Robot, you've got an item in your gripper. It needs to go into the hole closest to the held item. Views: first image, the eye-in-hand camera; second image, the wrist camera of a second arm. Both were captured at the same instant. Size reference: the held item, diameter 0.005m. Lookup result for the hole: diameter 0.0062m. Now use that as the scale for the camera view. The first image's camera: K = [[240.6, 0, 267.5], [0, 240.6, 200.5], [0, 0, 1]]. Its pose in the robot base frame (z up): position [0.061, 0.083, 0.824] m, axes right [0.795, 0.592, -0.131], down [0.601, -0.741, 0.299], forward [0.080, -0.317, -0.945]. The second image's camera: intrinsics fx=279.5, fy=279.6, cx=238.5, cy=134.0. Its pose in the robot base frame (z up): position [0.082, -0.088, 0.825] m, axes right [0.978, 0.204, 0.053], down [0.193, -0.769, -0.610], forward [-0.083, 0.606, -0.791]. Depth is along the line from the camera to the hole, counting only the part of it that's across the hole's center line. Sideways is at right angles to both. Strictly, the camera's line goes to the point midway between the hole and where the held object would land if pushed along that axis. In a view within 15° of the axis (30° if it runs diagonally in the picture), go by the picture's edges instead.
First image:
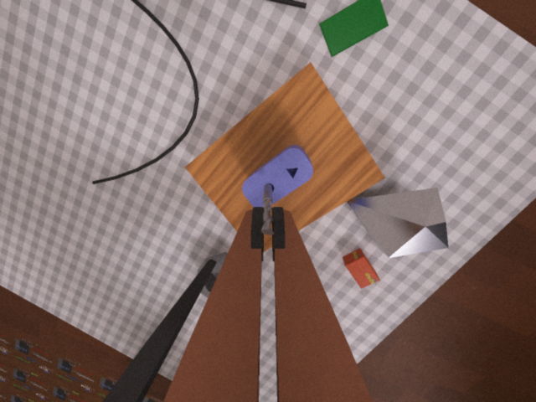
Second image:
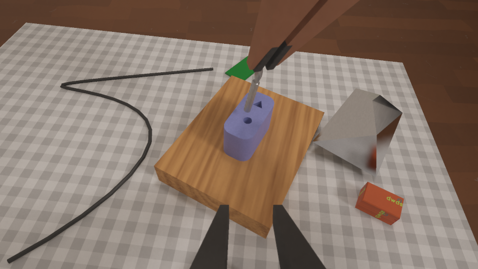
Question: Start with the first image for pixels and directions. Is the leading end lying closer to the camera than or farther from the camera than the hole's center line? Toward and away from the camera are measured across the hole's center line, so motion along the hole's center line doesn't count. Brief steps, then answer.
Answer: The first image: leading end at [267, 187], hole at [269, 188]
The second image: leading end at [246, 110], hole at [247, 120]
Let g be the gap along the axis, d the offset away from the first image's camera, and s the offset to the right in the first image
s ≈ -1.1 mm
In the first image it looks 0.0 mm out along the axis: 0.28 g + 0.96 d + 0.01 s = 0.0
In the second image it looks 6.9 mm out along the axis: 0.65 g - 0.75 d + 0.06 s = 6.9
Solving: g = 8.0 mm, d = -2.3 mm
Answer: Closer

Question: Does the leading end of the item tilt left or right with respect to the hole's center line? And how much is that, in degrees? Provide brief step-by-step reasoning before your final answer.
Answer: Leading end at [267, 187]
50 mm back along its center line: [267, 222]
If it were straight, that would be at [251, 217]
The difference has a component of 16.6 px right
At about 2.43 px/mm, that's 16.6 / 2.43 = 6.8 mm
Its tail end leans asin(6.8 / 50) = 8° that way, so its leading end points left
Answer: 8° left
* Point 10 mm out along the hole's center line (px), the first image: [267, 192]
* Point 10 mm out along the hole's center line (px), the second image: [248, 110]
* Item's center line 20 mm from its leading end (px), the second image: [253, 88]
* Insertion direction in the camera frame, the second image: [-0.05, 0.61, 0.79]
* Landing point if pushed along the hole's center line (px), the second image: [246, 117]
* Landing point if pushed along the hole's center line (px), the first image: [269, 184]
